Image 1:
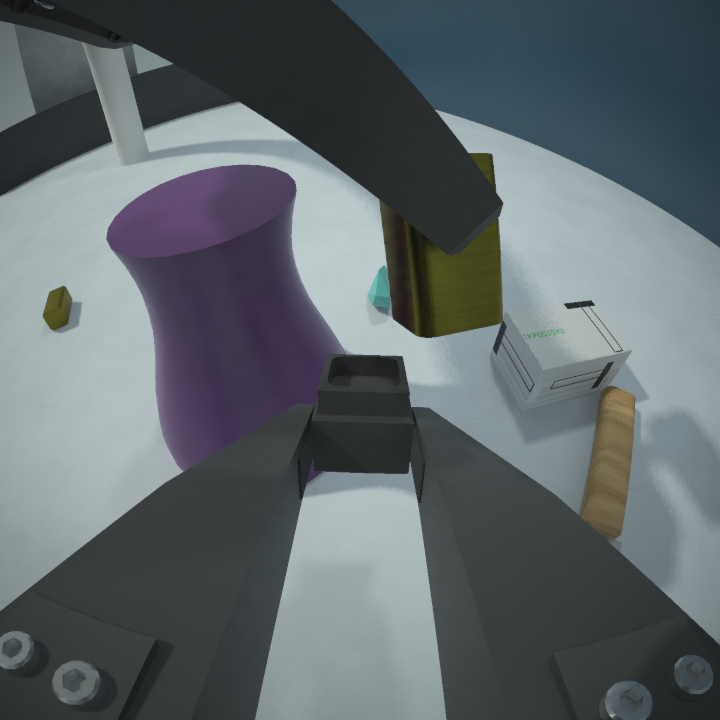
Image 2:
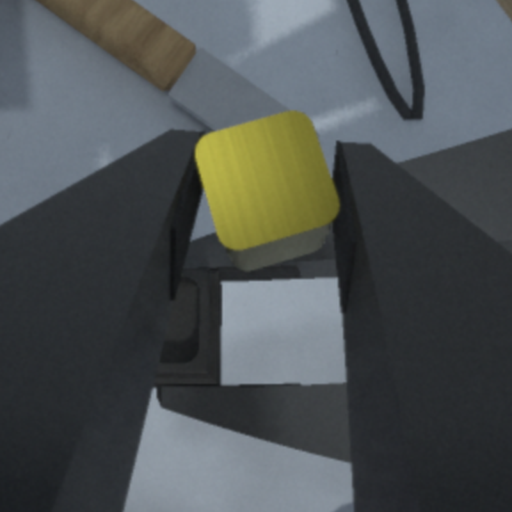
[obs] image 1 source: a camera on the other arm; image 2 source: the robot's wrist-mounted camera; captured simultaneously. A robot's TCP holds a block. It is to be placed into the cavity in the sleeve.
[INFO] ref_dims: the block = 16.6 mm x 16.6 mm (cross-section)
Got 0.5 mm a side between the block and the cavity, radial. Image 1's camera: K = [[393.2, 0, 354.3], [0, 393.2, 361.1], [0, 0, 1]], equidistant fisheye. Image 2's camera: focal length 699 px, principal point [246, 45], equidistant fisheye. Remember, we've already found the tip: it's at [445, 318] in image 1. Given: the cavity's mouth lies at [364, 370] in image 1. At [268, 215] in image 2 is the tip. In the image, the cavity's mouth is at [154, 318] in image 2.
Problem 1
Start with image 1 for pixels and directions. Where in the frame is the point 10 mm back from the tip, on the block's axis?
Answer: [442, 264]

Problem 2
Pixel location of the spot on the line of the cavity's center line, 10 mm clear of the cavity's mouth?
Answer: [365, 333]

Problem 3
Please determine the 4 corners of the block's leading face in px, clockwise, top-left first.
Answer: [388, 316], [463, 302], [509, 322], [421, 340]

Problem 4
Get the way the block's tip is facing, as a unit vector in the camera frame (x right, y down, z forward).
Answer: [0.13, 0.92, 0.37]

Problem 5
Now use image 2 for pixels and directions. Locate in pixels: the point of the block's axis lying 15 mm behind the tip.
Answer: [267, 198]

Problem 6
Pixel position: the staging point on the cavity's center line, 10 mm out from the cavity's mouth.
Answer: [147, 309]

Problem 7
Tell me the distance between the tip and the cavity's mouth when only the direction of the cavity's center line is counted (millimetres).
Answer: 21.2 mm

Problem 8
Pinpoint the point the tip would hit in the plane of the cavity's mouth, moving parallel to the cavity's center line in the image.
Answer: [266, 249]

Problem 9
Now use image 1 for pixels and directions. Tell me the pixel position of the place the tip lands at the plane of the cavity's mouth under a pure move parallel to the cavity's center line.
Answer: [434, 418]

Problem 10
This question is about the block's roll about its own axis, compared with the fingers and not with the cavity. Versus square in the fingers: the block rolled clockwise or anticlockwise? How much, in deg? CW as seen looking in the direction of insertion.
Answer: anticlockwise, 21 degrees

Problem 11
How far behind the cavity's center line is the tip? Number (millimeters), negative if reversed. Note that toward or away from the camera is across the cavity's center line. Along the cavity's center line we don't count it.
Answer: -20.4

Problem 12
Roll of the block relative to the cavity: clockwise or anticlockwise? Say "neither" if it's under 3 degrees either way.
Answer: anticlockwise

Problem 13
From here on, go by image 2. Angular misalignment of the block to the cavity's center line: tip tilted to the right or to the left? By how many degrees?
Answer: right, 2 degrees

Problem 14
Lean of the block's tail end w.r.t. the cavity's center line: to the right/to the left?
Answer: left

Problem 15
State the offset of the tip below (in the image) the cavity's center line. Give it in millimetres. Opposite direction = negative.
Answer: -14.6

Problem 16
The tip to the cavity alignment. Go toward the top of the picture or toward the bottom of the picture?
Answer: down
